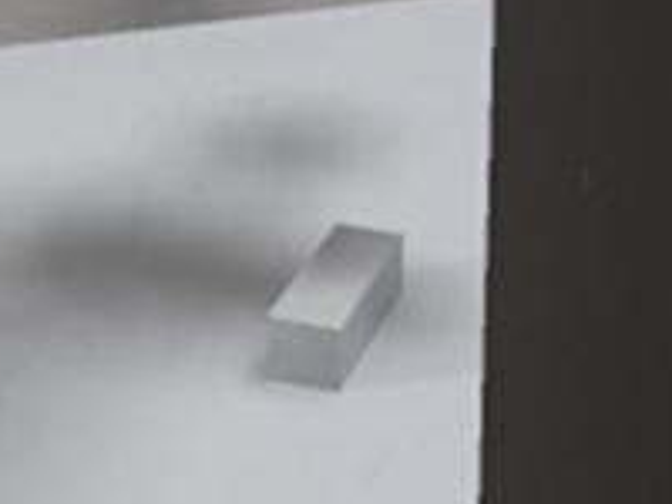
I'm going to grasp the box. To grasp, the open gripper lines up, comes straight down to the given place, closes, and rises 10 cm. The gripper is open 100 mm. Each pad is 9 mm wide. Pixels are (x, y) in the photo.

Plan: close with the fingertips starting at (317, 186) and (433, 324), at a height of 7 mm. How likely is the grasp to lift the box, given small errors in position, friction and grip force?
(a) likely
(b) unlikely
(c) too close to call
b
